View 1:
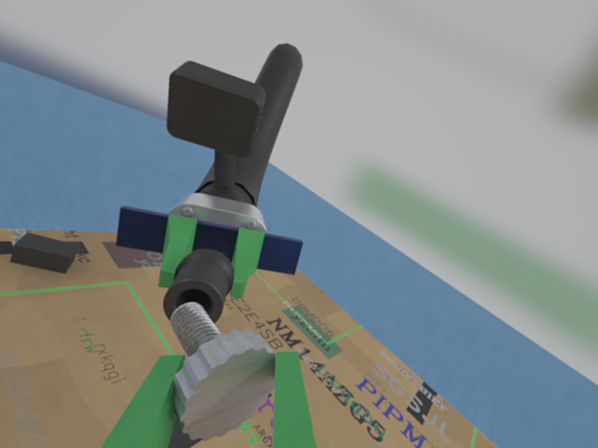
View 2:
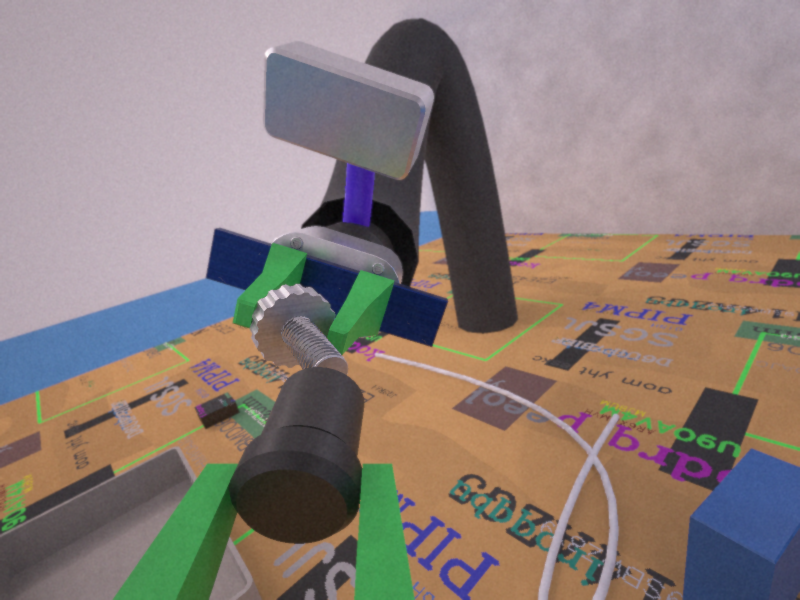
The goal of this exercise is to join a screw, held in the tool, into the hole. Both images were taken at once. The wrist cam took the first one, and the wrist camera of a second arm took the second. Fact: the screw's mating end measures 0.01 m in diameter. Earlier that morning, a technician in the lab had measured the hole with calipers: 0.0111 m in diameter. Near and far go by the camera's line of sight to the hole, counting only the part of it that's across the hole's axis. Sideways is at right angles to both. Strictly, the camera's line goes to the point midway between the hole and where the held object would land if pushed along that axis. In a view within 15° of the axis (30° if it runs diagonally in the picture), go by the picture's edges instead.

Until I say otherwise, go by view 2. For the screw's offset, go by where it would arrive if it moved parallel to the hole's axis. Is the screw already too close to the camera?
Yes
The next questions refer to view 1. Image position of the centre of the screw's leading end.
(186, 316)
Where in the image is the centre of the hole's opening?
(193, 306)
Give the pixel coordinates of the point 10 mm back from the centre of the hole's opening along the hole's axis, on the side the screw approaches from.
(186, 323)
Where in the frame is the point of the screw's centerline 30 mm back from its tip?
(232, 389)
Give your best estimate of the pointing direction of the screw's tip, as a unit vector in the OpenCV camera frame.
[-0.61, -0.36, 0.70]
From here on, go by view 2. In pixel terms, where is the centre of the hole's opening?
(322, 401)
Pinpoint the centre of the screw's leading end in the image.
(330, 373)
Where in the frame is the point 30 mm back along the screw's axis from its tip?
(291, 323)
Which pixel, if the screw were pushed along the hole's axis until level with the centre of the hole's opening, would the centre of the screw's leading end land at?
(324, 396)
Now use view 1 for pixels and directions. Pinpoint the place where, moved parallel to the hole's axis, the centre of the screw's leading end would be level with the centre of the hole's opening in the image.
(192, 301)
